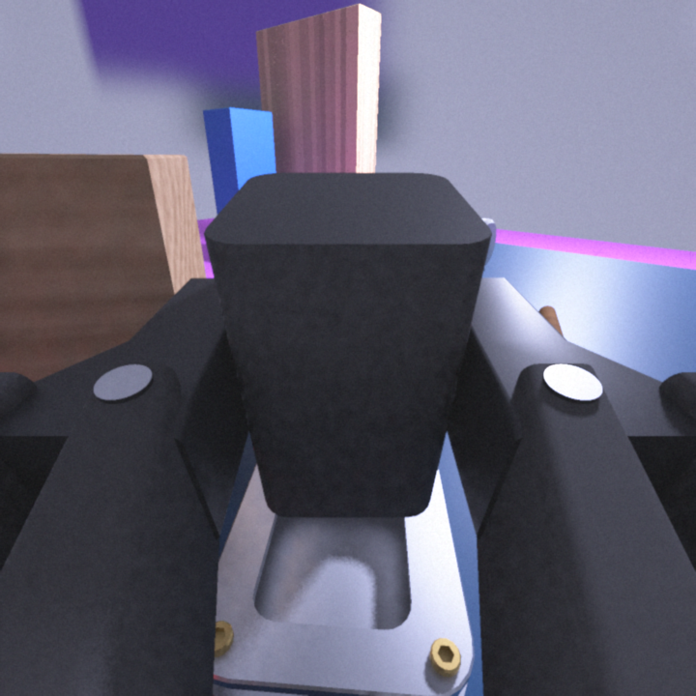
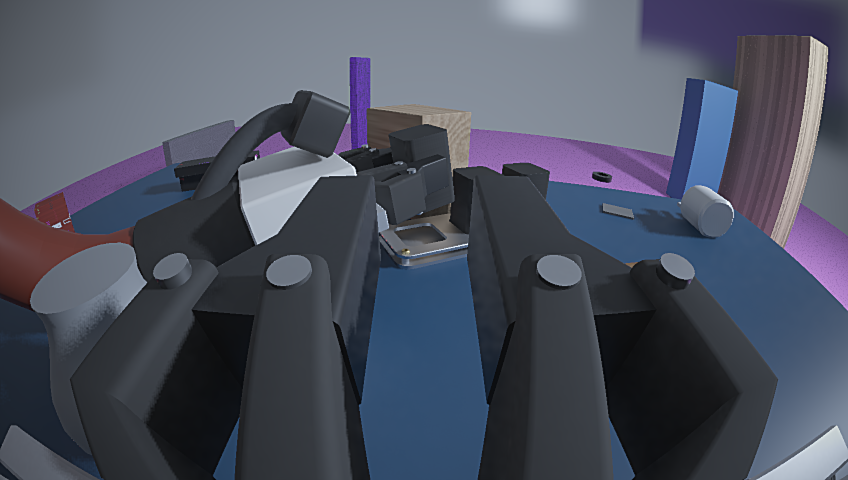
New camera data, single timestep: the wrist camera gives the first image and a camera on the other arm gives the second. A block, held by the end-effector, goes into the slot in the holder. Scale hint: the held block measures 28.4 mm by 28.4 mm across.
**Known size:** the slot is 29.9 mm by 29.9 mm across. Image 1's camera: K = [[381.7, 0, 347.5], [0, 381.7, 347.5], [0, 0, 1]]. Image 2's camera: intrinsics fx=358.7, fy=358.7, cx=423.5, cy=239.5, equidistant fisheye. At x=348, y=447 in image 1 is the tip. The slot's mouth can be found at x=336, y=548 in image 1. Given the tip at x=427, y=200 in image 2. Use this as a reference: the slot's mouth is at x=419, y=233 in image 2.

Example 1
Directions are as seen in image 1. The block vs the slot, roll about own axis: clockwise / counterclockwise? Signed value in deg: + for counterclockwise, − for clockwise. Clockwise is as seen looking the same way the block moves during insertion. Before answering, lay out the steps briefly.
Across its tip, its midline runs from x=274, y=447 to x=421, y=447
Matched to the slot, that would run from x=274, y=443 to x=422, y=451
So it's rolled about 4° counterclockwise
Answer: 4

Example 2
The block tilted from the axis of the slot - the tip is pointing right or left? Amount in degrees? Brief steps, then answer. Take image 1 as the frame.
Tip at x=348, y=447
30 mm back along its center line: x=348, y=313
If it were straight, that would be at x=349, y=298
The difference has a component of 2.2 px left
At about 6.63 px/mm, that's 2.2 / 6.63 = 0.3 mm
Its rear end leans asin(0.3 / 30) = 1° that way, so its tip points right
Answer: 1° right

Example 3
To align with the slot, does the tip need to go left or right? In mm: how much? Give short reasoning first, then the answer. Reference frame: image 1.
Tip at x=348, y=447, slot at x=336, y=548
Gap along the axis ≈ 24.3 mm
Pushed straight in, it lands at x=346, y=532
Its miss has a component of 10.2 px right
Scale that way ≈ 4.63 px/mm
Offset = 10.2 / 4.63 = 2.2 mm
Answer: 2.2 mm left

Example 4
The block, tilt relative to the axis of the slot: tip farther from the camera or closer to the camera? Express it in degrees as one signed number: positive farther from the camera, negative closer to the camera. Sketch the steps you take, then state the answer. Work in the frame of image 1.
If it were straight, the block would be seen about 49° from end-on
It's seen about 39° from end-on
Its rear end leans 49 - 39 = 10° closer to the camera, so its tip points farther from the camera
Answer: 10

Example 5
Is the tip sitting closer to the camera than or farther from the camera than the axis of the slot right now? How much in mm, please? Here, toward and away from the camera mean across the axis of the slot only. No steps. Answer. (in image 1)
3.7 mm farther

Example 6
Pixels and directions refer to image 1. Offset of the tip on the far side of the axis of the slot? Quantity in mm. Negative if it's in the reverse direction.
3.7
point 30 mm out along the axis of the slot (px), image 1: x=336, y=436
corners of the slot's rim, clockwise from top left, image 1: x=282, y=489, x=403, y=496, x=414, y=632, x=245, y=619
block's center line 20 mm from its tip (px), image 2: x=422, y=171
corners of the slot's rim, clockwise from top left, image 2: x=391, y=228, x=430, y=221, x=449, y=239, x=407, y=247
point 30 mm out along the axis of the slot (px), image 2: x=420, y=191
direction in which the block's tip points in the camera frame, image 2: [0.13, 0.84, 0.52]
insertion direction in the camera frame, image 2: [-0.02, 0.89, 0.46]
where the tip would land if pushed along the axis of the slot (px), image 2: x=426, y=234
